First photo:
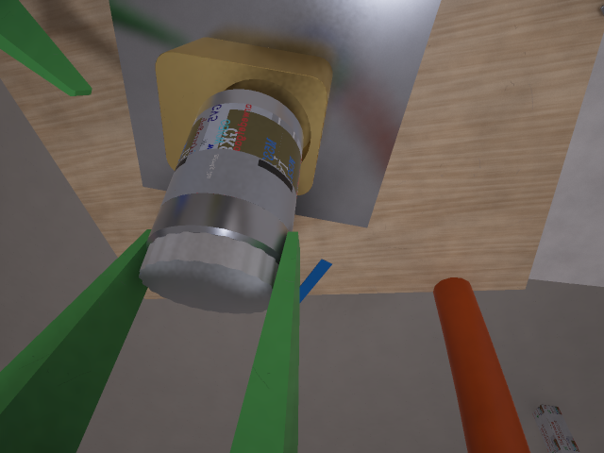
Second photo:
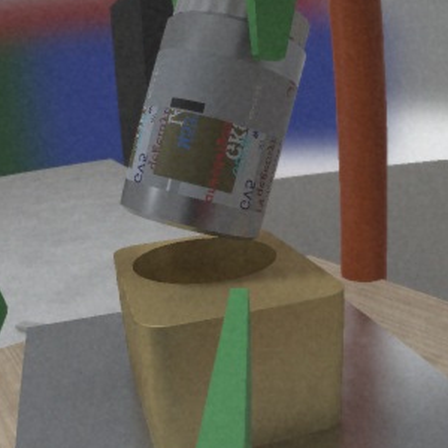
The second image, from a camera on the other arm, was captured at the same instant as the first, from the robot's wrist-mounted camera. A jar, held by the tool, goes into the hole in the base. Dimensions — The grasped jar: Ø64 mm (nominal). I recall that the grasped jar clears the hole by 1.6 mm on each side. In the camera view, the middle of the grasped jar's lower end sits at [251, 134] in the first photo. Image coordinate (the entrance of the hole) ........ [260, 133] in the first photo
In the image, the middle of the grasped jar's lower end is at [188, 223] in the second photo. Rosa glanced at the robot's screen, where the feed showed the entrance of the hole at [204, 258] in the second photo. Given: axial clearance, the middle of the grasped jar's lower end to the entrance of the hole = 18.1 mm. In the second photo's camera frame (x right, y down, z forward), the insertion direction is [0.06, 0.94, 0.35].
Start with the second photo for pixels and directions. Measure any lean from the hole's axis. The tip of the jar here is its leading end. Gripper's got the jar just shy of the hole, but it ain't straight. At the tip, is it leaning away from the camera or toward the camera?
Toward
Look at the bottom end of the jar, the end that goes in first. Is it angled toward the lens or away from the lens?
toward
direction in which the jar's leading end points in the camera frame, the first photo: [0.09, -0.84, 0.53]
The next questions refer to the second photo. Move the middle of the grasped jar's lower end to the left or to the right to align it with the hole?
right
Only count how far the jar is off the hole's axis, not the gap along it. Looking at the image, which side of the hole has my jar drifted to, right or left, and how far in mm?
Left, 5.8 mm
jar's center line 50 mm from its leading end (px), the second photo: [216, 114]
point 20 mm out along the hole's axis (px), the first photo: [252, 145]
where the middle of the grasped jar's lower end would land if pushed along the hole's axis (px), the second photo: [191, 261]
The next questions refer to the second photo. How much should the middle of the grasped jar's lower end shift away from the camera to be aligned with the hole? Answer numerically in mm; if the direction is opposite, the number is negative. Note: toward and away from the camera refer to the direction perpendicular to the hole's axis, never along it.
+3.0
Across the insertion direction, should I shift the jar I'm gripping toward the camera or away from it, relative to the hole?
I should shift it away from the camera.
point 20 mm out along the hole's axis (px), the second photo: [200, 216]
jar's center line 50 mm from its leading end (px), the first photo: [234, 200]
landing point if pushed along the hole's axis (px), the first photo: [258, 123]
